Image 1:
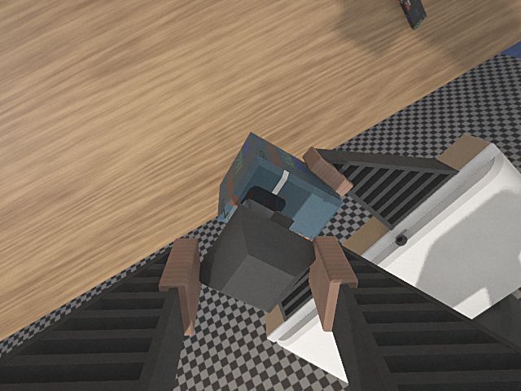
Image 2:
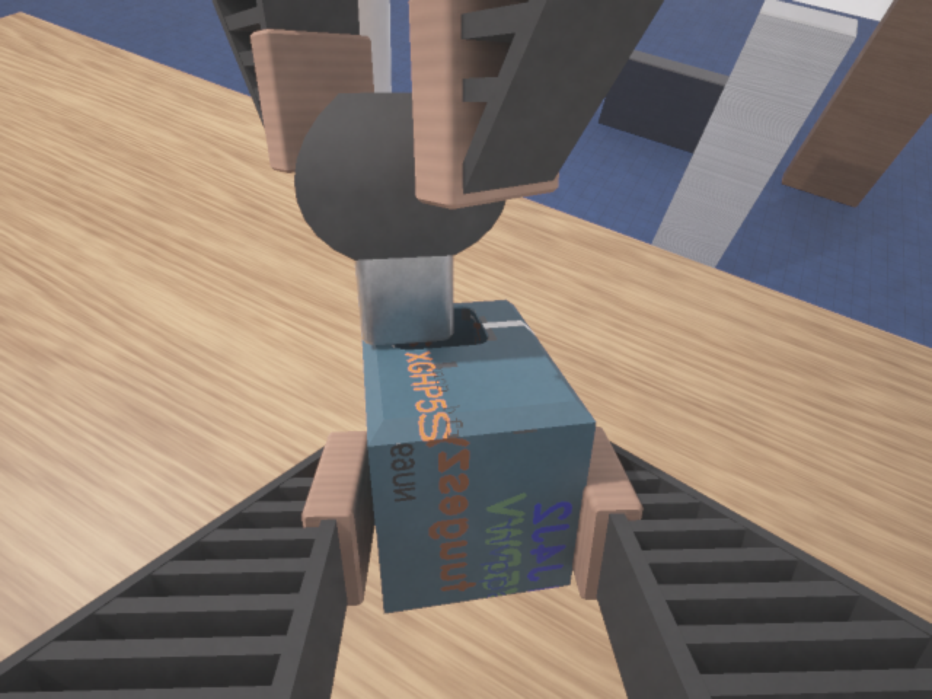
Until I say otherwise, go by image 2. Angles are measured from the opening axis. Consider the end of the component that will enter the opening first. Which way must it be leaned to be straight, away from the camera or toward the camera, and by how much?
Away from the camera, 2.4°

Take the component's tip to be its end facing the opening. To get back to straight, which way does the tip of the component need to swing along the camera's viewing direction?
Away from the camera

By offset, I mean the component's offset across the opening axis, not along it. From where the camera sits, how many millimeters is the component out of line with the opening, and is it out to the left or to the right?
4.9 mm, to the left

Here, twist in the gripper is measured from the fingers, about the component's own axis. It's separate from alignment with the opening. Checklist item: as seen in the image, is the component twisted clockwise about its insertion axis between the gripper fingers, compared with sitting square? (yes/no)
Yes
